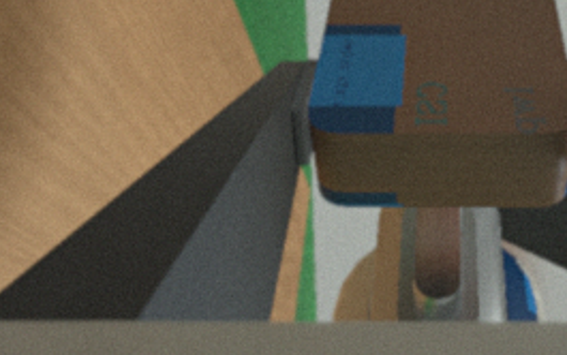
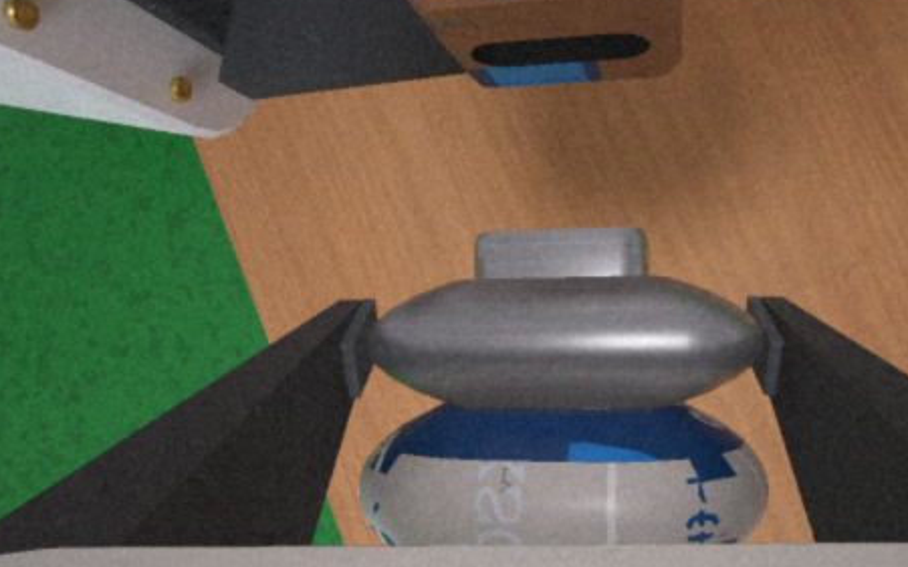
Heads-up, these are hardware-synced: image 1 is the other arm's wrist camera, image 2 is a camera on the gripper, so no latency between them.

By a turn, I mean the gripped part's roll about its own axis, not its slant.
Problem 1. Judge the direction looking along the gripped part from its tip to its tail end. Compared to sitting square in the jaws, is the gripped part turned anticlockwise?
no
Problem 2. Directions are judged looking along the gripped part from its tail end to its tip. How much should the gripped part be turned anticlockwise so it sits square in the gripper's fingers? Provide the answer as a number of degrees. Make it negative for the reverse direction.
-9
